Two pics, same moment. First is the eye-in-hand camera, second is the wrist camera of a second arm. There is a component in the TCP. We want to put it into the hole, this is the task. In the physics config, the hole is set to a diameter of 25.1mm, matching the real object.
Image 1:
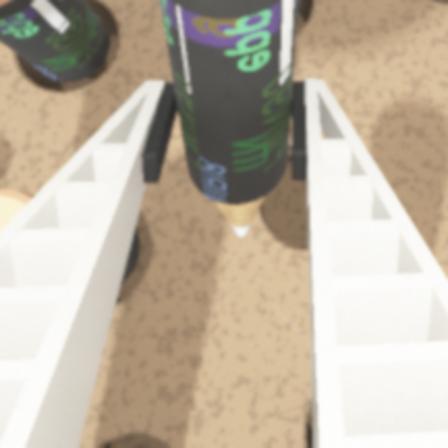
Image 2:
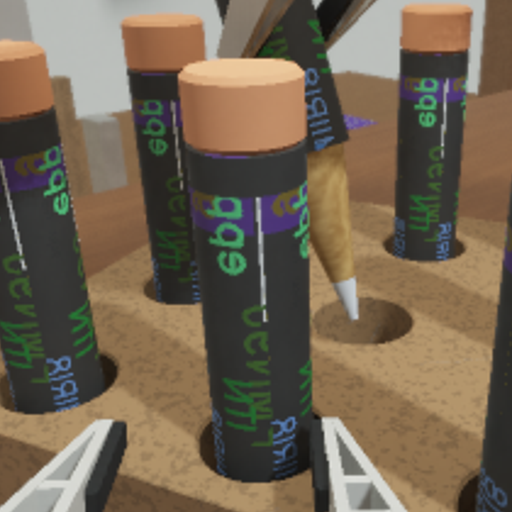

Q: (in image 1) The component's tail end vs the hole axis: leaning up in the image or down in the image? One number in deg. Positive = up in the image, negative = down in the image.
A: 20

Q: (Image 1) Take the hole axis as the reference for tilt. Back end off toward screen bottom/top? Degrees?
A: Toward screen top, 20°

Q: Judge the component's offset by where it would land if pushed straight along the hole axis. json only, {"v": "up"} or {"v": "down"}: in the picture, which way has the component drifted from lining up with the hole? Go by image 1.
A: {"v": "down"}

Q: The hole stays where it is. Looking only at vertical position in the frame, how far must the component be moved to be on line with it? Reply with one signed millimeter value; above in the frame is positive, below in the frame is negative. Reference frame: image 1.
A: +9 mm

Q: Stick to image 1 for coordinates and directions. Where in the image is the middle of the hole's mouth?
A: [310, 193]

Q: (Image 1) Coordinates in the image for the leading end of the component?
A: [241, 232]

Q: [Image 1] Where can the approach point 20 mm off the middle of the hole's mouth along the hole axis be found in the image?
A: [313, 188]

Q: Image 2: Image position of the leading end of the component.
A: [353, 318]

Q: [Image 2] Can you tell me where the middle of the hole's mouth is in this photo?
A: [362, 317]

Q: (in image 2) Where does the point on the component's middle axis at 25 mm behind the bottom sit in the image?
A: [323, 210]

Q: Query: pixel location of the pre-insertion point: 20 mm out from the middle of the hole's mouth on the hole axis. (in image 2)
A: [363, 243]

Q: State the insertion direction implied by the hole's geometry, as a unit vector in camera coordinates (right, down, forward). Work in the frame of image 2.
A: [0.00, 0.89, 0.45]

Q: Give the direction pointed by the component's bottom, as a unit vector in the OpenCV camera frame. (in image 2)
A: [0.27, 0.94, 0.23]

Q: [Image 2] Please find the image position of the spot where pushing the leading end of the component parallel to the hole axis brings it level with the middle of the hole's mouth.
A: [353, 355]

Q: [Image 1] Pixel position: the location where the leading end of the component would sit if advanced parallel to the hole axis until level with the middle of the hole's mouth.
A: [243, 232]
